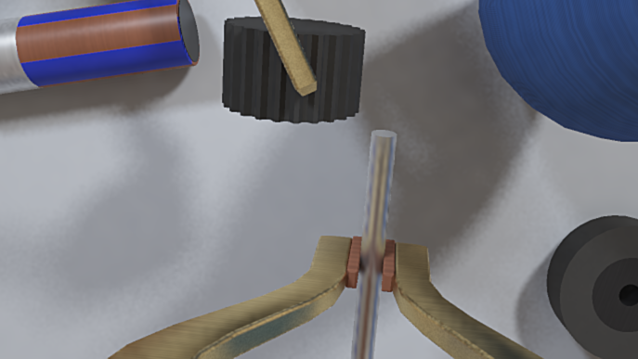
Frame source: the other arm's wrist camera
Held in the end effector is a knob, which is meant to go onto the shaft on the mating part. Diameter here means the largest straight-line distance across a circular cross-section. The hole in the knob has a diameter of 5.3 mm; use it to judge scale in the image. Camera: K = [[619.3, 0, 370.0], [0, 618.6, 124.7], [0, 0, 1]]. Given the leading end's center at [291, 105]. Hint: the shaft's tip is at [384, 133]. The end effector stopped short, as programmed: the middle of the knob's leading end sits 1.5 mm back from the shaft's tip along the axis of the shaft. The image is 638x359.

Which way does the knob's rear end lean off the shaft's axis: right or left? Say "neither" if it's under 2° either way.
neither

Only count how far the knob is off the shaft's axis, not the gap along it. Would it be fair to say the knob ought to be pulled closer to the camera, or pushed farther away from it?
pulled

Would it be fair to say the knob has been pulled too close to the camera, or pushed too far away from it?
pushed
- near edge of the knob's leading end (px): [285, 121]
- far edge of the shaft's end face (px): [383, 129]
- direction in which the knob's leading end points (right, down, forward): [-0.09, 0.96, 0.26]
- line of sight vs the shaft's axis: 74°
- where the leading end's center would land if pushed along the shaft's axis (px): [291, 112]
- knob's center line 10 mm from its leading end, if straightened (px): [294, 58]
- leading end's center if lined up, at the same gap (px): [385, 125]
